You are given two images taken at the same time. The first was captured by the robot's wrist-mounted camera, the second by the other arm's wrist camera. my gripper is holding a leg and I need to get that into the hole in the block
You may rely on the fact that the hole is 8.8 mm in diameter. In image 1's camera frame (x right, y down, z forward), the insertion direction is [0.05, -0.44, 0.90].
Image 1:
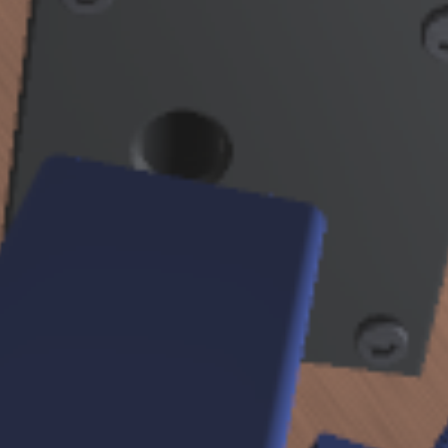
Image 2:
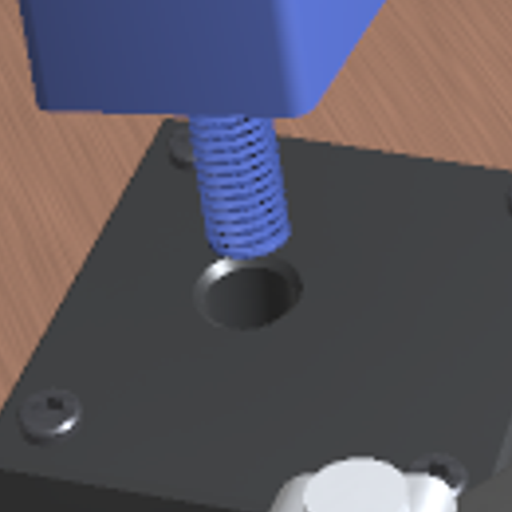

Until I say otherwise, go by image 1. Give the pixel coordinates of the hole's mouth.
[181, 150]
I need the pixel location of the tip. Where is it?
[191, 218]
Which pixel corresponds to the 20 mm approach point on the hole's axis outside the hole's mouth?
[179, 263]
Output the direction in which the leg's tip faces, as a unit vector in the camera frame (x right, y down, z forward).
[0.17, -0.26, 0.95]
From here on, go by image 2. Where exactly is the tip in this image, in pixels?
[249, 239]
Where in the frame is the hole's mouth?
[248, 290]
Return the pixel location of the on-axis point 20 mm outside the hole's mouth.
[236, 135]
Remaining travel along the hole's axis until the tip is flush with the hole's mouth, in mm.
9 mm
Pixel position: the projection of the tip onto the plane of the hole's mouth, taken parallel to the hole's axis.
[254, 308]
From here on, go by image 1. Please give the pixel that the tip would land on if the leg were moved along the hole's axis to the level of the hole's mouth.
[192, 169]
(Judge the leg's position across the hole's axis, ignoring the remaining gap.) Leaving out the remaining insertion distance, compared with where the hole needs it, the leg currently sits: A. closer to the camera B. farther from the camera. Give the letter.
B
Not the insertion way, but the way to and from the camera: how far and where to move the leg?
2 mm closer to the camera
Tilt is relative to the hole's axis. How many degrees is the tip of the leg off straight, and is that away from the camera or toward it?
11°, away from the camera
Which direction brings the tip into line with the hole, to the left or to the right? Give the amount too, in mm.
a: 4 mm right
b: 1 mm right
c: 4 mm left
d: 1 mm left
d
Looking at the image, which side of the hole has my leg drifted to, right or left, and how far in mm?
Right, 1 mm
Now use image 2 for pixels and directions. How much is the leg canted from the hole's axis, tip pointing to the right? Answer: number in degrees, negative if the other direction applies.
4
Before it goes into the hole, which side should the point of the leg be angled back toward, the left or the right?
It should be angled back toward the left.
